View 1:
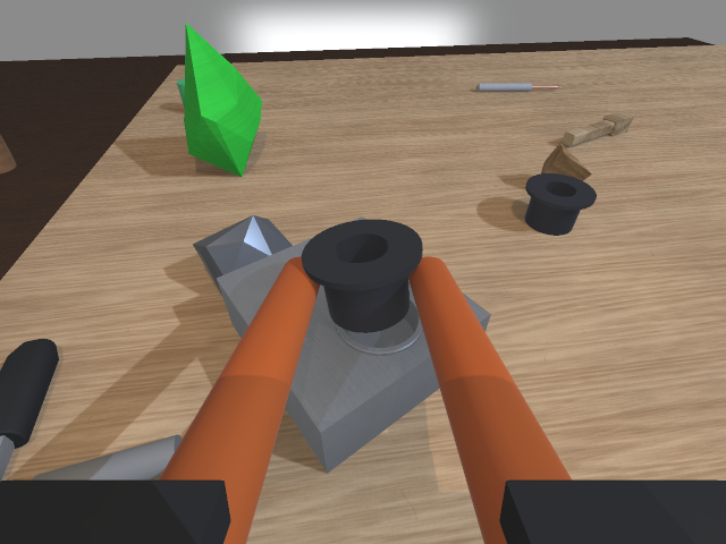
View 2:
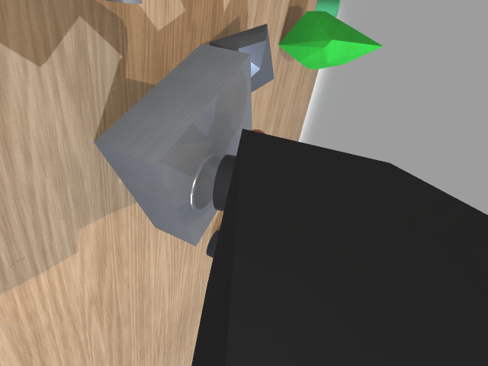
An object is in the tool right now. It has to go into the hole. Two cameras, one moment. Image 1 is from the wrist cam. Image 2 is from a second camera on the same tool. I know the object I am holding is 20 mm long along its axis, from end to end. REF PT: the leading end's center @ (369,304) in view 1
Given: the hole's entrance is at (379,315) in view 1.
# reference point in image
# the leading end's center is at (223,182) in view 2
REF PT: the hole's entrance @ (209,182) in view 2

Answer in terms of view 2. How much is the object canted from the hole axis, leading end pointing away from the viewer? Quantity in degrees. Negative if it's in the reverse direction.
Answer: -4

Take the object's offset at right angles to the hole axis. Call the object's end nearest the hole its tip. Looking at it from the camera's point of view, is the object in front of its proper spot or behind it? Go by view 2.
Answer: front

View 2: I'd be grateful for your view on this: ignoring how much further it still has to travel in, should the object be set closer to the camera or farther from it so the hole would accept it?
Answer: farther

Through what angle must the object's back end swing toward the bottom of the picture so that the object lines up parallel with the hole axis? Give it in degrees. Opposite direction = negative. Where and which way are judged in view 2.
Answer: 9

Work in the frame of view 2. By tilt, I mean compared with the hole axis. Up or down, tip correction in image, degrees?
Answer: Up 9°

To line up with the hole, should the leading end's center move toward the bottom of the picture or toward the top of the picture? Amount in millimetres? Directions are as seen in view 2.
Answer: Down, 2 mm

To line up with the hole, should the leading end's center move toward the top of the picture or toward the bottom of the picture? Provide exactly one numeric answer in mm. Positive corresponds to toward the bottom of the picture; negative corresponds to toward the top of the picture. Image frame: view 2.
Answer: 2
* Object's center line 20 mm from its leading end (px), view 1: (361,248)
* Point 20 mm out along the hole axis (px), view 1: (381,269)
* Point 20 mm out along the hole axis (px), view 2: (249,197)
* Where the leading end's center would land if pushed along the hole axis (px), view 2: (209,177)
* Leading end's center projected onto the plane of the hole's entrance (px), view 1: (368,319)
